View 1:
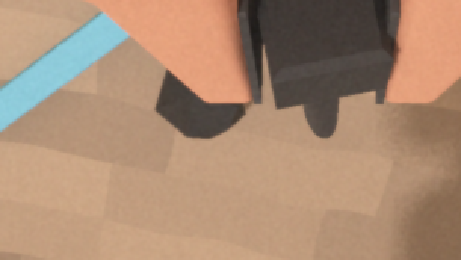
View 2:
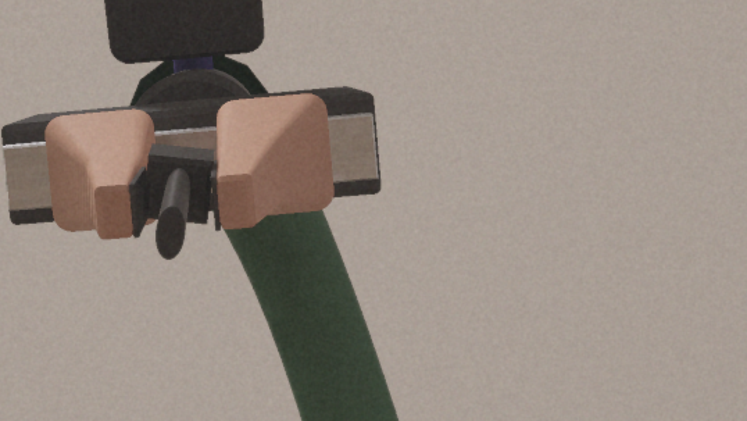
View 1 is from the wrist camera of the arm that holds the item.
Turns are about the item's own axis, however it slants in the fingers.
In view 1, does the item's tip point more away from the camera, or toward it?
Away
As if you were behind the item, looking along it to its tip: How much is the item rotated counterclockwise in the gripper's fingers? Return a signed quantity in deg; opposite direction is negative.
11
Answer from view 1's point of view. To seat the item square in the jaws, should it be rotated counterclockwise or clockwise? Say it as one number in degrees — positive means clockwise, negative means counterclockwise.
11
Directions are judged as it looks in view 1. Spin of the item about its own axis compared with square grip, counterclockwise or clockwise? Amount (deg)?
11° counterclockwise
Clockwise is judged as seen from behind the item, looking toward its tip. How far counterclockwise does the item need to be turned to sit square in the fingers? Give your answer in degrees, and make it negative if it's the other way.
-11
